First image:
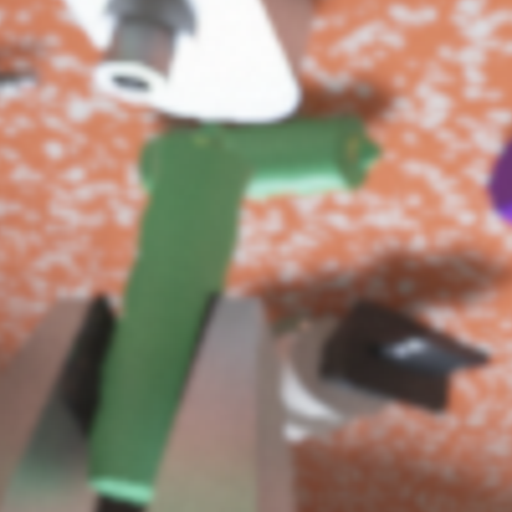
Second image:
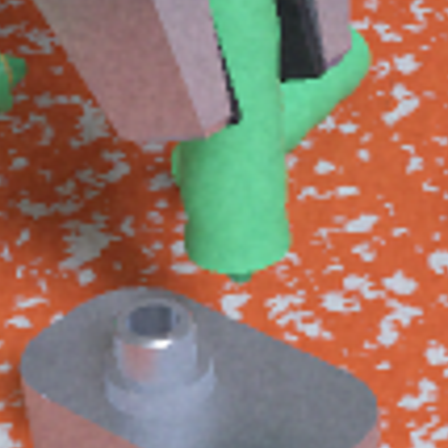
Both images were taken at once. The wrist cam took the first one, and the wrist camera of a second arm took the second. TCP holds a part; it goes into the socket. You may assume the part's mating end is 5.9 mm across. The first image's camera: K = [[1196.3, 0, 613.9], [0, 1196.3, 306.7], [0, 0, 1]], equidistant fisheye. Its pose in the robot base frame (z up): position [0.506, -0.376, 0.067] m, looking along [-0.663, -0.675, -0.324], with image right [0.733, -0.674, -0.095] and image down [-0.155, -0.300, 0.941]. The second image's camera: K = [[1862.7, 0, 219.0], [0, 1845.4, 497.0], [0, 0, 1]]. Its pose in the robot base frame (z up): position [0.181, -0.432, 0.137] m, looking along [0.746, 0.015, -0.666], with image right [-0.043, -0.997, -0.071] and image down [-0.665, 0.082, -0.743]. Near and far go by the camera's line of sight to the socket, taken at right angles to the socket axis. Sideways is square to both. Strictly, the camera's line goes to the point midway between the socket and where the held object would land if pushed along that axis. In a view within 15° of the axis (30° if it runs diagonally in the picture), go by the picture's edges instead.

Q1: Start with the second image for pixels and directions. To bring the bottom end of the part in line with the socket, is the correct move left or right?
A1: left
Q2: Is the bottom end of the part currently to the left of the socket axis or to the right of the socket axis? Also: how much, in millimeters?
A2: right, 11.5 mm
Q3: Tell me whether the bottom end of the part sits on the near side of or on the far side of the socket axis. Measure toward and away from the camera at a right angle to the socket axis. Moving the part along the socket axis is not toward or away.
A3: far side
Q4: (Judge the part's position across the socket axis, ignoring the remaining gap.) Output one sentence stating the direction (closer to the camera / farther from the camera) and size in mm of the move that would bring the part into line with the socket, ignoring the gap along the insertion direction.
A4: Move it 3.7 mm closer to the camera.
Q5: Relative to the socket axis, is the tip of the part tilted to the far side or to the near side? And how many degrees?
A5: 0°
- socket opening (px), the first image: (131, 83)
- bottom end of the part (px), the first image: (214, 125)
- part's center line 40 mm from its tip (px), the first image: (148, 425)
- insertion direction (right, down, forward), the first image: [0.09, -0.94, 0.32]
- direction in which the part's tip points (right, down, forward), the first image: [0.10, -0.94, 0.32]
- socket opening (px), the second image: (152, 320)
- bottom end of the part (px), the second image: (240, 277)
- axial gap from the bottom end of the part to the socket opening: 2.7 mm
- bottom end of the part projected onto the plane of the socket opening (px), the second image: (241, 294)
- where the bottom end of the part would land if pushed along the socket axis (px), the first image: (219, 107)
